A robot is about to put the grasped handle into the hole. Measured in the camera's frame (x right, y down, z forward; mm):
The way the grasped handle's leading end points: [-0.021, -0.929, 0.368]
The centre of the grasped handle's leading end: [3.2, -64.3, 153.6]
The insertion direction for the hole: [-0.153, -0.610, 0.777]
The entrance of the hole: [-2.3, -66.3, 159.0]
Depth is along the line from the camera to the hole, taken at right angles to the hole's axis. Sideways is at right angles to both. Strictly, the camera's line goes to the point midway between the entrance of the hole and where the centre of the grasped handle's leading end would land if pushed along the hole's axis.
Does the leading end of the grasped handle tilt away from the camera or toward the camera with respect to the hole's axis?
Toward
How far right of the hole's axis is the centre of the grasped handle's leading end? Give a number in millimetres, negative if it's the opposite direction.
4.9
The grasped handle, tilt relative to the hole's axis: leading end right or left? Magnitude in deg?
20 deg right
